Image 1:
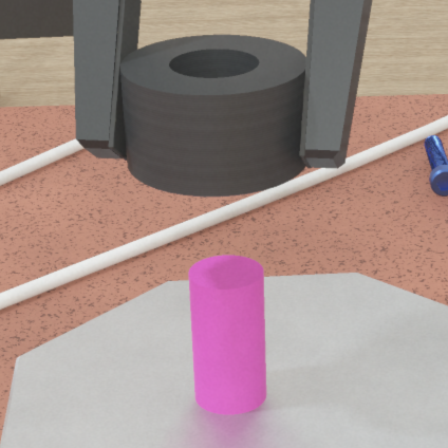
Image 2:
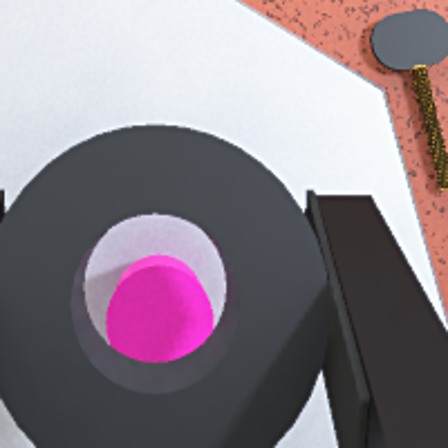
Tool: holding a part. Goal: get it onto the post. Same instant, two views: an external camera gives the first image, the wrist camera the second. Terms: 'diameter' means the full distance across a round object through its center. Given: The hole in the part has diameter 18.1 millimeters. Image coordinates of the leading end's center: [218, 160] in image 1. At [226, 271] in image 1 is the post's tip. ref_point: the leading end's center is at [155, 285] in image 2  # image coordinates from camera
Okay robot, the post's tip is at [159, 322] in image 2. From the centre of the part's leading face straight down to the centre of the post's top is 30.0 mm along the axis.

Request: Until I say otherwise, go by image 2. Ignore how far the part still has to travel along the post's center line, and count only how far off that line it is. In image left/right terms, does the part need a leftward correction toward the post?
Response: No
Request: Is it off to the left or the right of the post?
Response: left
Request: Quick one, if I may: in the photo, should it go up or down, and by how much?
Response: Down, 7.7 mm
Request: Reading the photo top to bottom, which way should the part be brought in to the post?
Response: Toward the bottom
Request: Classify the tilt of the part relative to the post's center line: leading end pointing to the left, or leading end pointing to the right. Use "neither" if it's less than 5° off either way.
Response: neither
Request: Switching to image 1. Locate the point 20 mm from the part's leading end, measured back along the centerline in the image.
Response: [214, 68]
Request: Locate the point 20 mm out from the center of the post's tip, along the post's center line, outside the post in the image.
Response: [223, 189]
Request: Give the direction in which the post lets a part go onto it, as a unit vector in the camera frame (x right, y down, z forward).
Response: [0.01, 0.88, 0.47]
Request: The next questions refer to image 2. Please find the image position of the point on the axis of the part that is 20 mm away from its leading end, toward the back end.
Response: [155, 301]
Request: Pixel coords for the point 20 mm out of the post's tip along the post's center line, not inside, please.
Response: [160, 340]
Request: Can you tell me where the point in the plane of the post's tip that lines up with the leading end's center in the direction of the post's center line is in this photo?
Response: [155, 270]
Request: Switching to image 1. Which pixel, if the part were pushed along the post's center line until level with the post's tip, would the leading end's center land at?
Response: [223, 288]
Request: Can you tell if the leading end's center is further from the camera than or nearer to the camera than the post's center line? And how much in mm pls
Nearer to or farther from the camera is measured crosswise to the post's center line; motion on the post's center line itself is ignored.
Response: Nearer, 7.7 mm
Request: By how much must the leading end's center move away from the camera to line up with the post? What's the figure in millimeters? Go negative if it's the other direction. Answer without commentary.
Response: 7.7
